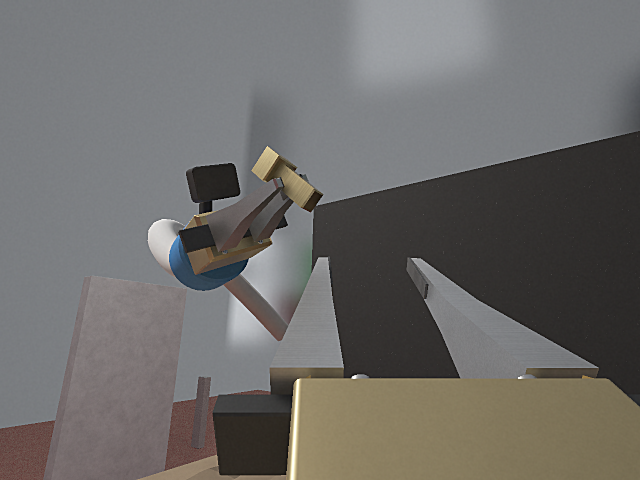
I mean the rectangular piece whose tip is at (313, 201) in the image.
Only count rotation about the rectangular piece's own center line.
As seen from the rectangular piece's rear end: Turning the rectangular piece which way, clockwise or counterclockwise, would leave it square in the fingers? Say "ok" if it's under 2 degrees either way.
Clockwise
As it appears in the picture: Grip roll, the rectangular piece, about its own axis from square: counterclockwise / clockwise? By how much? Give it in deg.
Clockwise, 31 degrees
